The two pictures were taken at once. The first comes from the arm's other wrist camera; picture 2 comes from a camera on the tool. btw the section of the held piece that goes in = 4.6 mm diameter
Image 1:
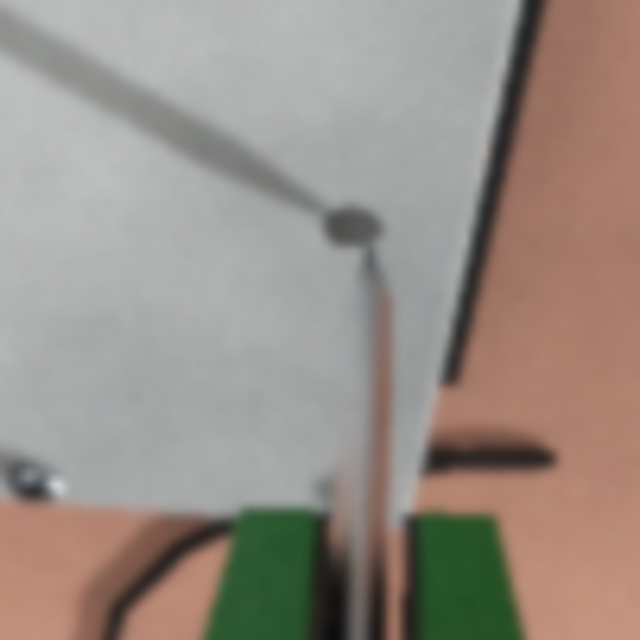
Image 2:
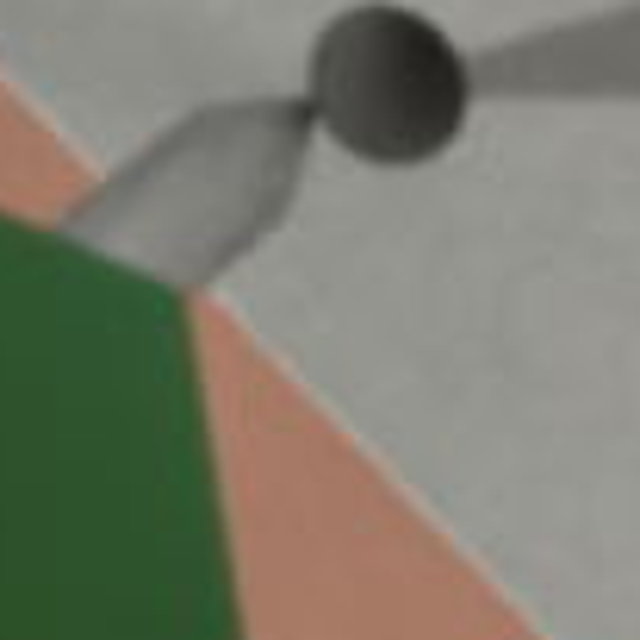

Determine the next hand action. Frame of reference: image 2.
Shift the held piece 2.2 mm to the right and 0.7 mm toward the top of the picture. Then push it straight in.
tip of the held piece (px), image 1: (371, 248)
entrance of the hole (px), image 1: (351, 227)
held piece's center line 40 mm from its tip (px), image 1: (359, 630)
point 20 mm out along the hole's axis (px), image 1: (346, 402)
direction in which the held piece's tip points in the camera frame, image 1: [0.07, -0.80, 0.59]
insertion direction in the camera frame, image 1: [0.07, -0.80, 0.60]
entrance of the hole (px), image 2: (386, 86)
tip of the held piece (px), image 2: (310, 104)
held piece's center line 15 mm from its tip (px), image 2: (129, 254)
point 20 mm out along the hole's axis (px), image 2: (153, 299)
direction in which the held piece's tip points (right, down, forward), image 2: [0.48, -0.33, 0.82]
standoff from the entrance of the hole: 1.1 mm
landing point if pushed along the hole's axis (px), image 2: (322, 93)
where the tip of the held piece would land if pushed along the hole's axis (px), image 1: (371, 239)

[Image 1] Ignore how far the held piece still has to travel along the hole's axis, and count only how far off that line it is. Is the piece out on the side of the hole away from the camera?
Yes

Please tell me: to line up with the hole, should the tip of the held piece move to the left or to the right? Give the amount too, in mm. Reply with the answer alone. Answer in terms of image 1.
left, 1.8 mm

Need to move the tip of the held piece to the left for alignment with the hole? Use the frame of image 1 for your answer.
yes

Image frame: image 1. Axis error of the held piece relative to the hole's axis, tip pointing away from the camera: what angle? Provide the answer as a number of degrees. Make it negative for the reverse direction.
-1
